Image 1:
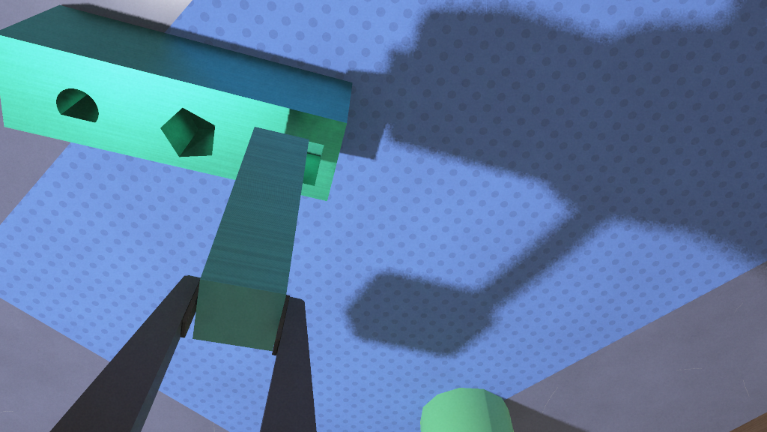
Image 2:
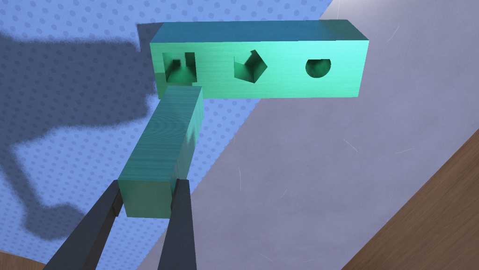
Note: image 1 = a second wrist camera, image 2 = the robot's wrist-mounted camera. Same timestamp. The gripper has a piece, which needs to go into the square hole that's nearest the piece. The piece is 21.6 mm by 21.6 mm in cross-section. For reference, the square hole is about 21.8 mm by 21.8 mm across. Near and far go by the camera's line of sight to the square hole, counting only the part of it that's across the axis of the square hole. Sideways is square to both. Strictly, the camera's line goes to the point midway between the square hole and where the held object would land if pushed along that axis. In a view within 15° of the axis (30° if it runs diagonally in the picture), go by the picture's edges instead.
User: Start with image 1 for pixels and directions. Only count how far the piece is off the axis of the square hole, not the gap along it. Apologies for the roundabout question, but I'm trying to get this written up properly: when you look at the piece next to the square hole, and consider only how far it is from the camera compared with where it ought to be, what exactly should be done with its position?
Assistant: Move it farther from the camera
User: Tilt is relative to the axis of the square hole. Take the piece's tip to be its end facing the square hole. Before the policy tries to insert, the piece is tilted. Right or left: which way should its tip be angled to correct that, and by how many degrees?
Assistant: Right, 3 degrees
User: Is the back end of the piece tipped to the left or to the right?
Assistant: right
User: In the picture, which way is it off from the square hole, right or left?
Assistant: left
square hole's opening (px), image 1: (295,160)
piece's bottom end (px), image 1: (277,156)
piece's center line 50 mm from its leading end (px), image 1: (260,227)
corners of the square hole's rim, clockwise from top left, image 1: (275,133), (324,145), (314,186), (268,175)
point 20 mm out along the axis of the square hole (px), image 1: (289,181)
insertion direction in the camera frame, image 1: [0.00, -0.55, 0.83]
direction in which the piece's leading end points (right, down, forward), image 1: [-0.05, -0.56, 0.83]
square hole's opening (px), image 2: (180,67)
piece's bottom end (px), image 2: (186,101)
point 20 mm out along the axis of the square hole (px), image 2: (175,79)
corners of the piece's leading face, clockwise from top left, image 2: (168,85), (202,86), (204,116), (172,115)
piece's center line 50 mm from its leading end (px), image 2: (169,144)
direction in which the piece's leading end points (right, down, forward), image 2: [0.05, -0.55, 0.83]
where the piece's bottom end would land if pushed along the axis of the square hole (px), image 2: (191,85)
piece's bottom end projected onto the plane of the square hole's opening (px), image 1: (286,131)
